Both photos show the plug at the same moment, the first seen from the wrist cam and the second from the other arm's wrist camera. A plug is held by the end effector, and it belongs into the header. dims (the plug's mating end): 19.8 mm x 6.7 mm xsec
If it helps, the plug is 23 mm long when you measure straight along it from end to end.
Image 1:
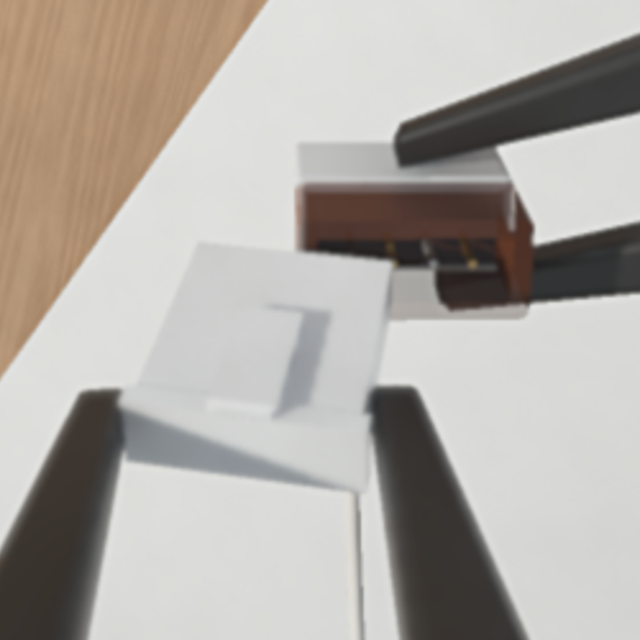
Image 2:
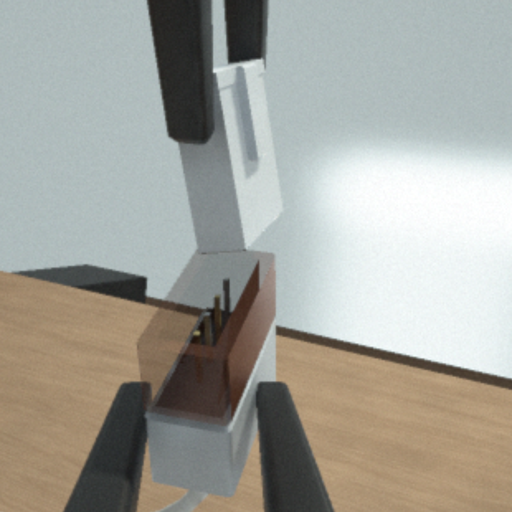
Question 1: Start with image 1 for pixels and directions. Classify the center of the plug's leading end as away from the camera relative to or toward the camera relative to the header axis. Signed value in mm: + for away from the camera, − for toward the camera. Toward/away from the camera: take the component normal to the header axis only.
-2.9
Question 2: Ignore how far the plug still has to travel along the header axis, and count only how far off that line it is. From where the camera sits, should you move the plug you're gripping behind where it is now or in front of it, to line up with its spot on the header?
Behind
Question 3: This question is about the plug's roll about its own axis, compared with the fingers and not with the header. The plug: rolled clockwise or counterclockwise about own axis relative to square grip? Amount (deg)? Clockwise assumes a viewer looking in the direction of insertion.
Counterclockwise, 1 degree
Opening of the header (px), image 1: (414, 271)
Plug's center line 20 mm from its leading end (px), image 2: (220, 92)
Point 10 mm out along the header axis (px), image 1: (426, 318)
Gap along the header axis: 2.8 mm
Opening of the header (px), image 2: (211, 295)
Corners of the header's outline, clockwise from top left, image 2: (208, 252), (259, 258), (215, 347), (156, 338)
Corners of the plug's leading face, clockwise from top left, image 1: (198, 239), (392, 260), (391, 312), (202, 291)
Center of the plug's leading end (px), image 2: (244, 231)
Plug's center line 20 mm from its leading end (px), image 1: (251, 419)
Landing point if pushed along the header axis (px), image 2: (244, 248)
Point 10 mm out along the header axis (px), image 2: (208, 229)
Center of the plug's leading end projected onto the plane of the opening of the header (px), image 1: (294, 263)
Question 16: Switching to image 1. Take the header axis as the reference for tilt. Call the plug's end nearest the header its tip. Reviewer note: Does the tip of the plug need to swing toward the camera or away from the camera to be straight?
The tip needs to swing 10° away from the camera.
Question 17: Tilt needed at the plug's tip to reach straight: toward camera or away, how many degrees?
Away, 10°
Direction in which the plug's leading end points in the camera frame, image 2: [0.16, 0.96, 0.23]
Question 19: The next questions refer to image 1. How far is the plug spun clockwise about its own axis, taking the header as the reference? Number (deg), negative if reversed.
0
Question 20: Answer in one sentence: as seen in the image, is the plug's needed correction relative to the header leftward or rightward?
Its needed correction is rightward.
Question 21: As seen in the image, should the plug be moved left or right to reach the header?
Right
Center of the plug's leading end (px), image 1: (295, 276)
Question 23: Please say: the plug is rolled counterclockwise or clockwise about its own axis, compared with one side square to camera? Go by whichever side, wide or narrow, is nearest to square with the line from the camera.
Counterclockwise
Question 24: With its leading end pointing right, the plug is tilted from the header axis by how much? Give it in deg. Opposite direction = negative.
14
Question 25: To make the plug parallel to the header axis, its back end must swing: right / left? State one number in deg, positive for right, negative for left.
14
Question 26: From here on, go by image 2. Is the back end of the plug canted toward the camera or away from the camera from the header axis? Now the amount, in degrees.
Away, 15 degrees
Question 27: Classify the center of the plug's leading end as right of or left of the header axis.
Right
